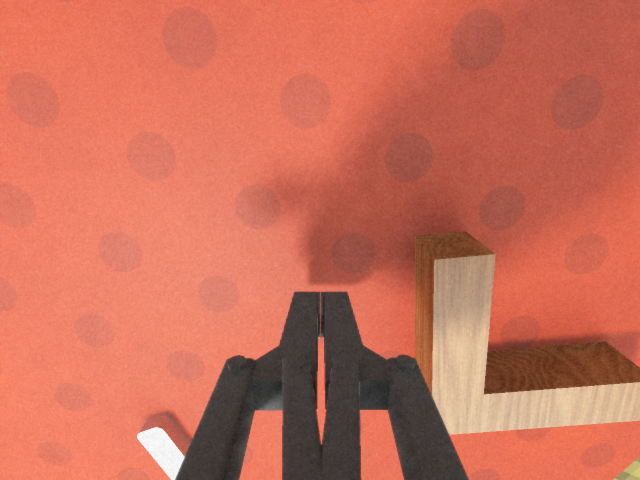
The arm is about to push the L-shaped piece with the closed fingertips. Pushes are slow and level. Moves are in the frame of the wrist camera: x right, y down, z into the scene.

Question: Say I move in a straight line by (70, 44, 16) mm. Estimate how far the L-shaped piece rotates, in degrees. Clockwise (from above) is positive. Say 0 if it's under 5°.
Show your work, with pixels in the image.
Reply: The push goes from (320, 302) to (484, 399).
In the image, it goes mostly right.
The center of mass is at (494, 358). Projected to the push's height, it's at (497, 363).
The push's line passes below the center of mass.
Pushing right, below the center of mass, turns it counterclockwise.
Answer: -11
